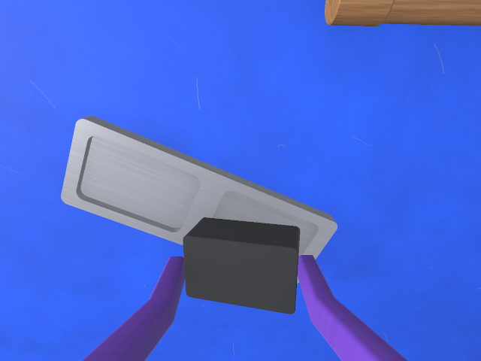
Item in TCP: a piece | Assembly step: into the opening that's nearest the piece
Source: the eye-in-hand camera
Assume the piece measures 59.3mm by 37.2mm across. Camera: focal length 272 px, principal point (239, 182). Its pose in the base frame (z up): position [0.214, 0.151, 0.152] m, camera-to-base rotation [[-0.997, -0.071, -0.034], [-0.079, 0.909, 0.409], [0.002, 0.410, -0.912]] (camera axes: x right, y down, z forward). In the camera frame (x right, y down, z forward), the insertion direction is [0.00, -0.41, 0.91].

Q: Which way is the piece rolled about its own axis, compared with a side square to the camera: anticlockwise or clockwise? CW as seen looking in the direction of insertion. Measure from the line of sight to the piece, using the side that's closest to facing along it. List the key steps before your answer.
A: Across its leading end, its midline runs from (202, 244) to (298, 256)
Square to the camera, that would run from (204, 229) to (294, 271)
So it's rolled about 20° anticlockwise
Final answer: anticlockwise
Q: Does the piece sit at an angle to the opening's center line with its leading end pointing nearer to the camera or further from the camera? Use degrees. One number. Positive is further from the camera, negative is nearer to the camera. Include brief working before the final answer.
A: Leading end at (248, 250)
20 mm back along its center line: (240, 268)
If it were straight, that would be at (249, 273)
The difference has a component of 5.2 px nearer to the camera
At about 1.46 px/mm, that's 5.2 / 1.46 = 3.6 mm
Its tail end leans asin(3.6 / 20) = 10° that way, so its leading end points further from the camera
Final answer: 10
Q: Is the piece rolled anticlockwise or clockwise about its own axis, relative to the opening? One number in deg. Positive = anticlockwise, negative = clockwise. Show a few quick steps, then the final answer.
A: Across its leading end, its midline runs from (202, 244) to (298, 256)
Matched to the opening, that would run from (205, 226) to (292, 274)
So it's rolled about 25° anticlockwise
Final answer: 25
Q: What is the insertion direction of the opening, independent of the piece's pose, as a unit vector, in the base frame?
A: [0.00, 0.00, -1.00]
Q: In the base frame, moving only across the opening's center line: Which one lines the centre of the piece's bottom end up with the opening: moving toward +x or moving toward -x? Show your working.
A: Move to the right ≈ 8.0 mm, along [-0.98, -0.17, 0.00]
Move further from the camera ≈ -3.5 mm, along [-0.17, 0.98, 0.00]
x: 8.0 × -0.98 + -3.5 × -0.17 = -7.2 mm
Final answer: -x
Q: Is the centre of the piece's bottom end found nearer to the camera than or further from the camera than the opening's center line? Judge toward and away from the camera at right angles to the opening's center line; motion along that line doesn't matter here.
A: further
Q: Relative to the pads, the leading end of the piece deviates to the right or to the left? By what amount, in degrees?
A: 14 deg right
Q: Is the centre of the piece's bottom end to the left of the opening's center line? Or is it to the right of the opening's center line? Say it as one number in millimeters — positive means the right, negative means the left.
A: -8.0
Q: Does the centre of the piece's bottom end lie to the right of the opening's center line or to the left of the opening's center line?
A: left
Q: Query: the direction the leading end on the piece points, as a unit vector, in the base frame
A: [-0.25, 0.14, -0.96]
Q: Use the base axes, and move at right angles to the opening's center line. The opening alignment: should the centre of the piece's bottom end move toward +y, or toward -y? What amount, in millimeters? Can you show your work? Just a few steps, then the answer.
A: Move to the right ≈ 8.0 mm, along [-0.98, -0.17, 0.00]
Move further from the camera ≈ -3.5 mm, along [-0.17, 0.98, 0.00]
y: 8.0 × -0.17 + -3.5 × 0.98 = -4.8 mm
Final answer: 4.8 mm -y
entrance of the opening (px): (260, 234)
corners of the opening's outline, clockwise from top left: (226, 188), (321, 226), (289, 274), (200, 242)
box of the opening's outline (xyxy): [200, 188, 321, 274]
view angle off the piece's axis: 31 deg
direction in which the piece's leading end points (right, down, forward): [0.24, -0.25, 0.94]
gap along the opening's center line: 9.8 mm
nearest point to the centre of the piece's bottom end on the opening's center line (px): (261, 244)
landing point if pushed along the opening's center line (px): (247, 240)
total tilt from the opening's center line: 17 deg
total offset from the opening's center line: 8.8 mm
